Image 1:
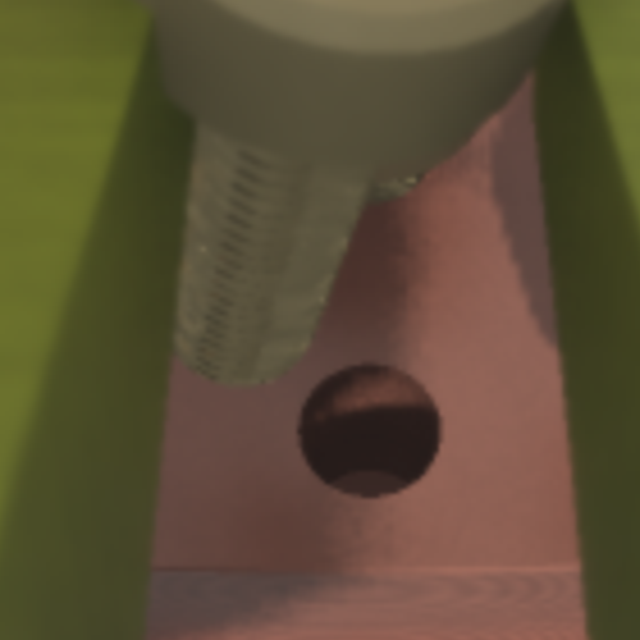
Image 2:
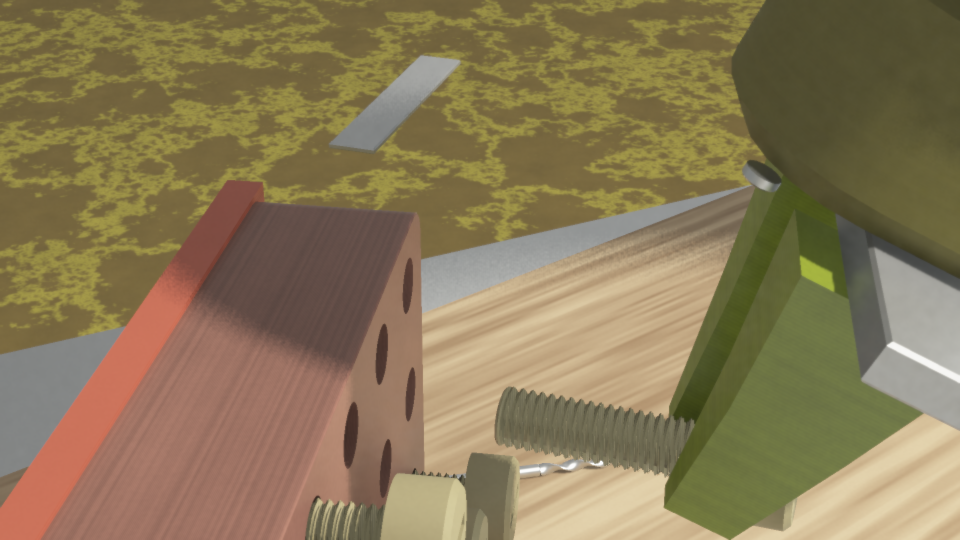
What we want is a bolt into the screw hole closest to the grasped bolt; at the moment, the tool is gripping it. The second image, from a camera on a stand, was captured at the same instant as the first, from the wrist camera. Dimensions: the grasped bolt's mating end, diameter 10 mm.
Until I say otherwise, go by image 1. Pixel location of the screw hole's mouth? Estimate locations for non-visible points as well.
(369, 429)

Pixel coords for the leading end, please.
(237, 315)

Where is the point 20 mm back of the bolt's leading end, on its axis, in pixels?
(277, 164)

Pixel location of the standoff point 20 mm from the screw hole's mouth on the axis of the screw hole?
(370, 326)

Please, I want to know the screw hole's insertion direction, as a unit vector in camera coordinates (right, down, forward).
[0.00, 0.58, 0.81]

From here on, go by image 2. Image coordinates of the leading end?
(502, 415)

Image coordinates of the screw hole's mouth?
(351, 435)

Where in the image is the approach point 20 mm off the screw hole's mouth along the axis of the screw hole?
(476, 446)

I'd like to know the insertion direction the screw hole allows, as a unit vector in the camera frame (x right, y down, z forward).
[-0.99, -0.07, 0.12]

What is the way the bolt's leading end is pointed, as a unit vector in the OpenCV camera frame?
[-0.95, -0.15, 0.27]

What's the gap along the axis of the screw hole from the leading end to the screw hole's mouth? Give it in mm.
23.1 mm

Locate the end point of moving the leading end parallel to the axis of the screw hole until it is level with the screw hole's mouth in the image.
(361, 403)

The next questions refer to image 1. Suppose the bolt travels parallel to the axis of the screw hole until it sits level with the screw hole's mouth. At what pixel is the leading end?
(258, 436)

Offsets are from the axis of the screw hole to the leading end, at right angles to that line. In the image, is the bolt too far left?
Yes

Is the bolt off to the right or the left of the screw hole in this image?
The left

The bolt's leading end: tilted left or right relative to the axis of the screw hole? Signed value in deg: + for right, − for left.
-10

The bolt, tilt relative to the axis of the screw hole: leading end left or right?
left

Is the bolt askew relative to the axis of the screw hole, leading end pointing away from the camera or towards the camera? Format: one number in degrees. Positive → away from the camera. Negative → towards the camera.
1

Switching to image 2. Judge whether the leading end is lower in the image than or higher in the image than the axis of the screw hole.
higher

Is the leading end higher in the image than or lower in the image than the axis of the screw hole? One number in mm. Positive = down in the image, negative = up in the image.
-5.2
